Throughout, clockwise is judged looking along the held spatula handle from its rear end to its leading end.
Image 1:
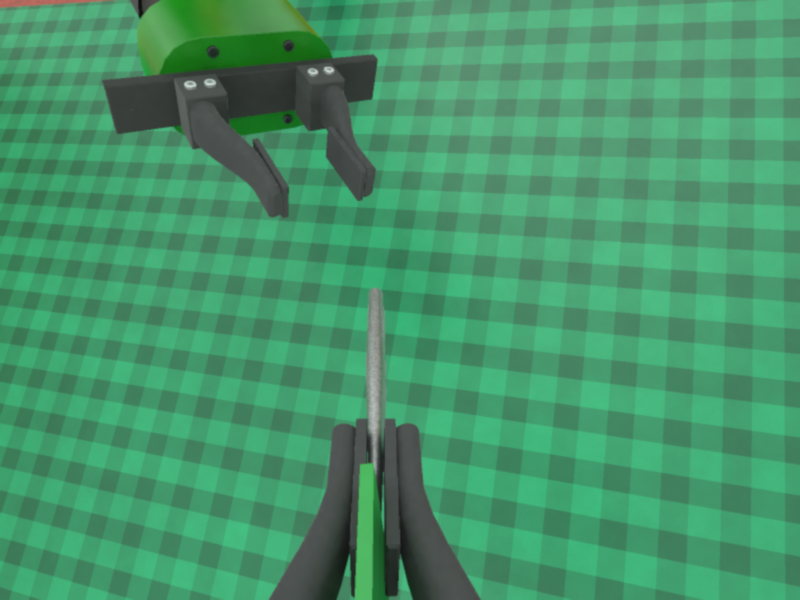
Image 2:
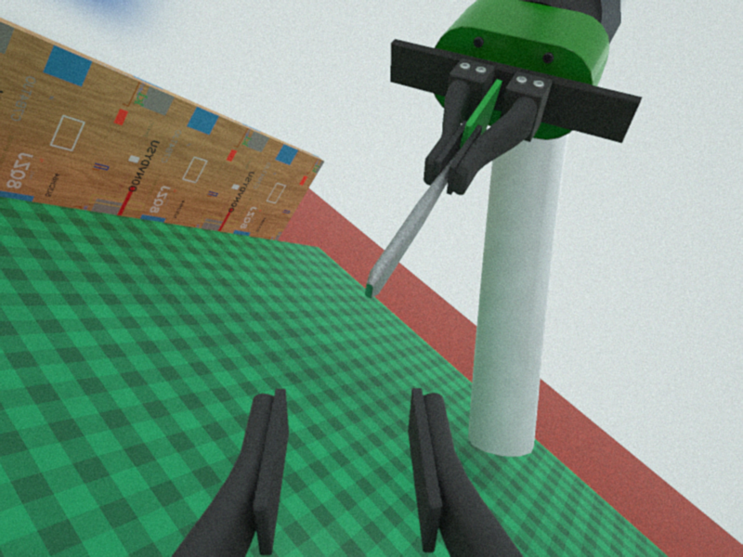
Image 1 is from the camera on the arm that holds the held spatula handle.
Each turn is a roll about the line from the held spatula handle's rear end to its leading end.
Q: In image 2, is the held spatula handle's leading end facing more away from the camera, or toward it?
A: Toward

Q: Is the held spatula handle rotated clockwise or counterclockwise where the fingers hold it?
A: Counterclockwise
